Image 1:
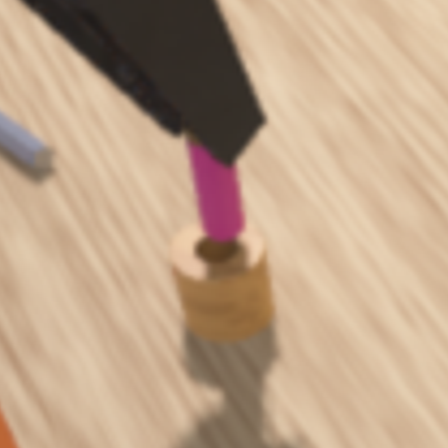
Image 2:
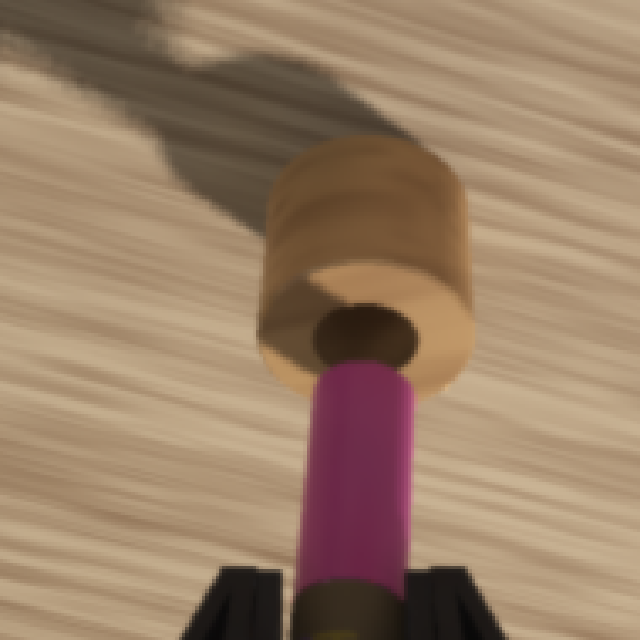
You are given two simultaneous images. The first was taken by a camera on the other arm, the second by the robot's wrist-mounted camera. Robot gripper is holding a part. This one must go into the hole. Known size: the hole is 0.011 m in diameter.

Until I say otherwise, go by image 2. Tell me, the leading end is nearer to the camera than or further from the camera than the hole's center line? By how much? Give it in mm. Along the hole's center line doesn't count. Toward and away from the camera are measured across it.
Further, 3.1 mm
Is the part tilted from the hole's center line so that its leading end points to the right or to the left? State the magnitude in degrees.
Right, 2.0°
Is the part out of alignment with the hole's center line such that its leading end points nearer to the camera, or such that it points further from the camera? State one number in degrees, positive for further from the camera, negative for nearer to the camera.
-0.1
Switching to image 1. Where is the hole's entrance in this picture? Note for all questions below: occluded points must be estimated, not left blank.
(216, 247)
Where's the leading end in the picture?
(223, 226)
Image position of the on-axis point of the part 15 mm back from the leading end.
(215, 174)
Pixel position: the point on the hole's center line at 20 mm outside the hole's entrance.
(202, 177)
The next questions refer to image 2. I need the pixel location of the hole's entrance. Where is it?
(365, 341)
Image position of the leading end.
(364, 394)
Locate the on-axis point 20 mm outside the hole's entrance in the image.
(362, 497)
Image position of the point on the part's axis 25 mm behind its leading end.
(349, 603)
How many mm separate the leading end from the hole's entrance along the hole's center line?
4.4 mm
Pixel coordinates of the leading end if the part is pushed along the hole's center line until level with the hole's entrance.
(364, 362)
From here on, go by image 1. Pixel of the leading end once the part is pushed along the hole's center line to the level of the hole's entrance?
(226, 241)
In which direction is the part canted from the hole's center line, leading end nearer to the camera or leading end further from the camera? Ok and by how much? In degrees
Further, 1.6°
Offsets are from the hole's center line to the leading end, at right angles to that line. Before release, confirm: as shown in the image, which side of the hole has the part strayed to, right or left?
Right
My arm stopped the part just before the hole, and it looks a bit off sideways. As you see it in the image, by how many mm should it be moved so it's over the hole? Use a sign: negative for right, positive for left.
+2.6 mm
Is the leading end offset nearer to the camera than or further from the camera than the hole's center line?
Further
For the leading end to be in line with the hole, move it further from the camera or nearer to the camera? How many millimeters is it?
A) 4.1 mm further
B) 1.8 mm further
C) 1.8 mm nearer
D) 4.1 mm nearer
C
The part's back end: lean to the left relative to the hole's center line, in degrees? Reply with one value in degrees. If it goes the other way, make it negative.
-1.2
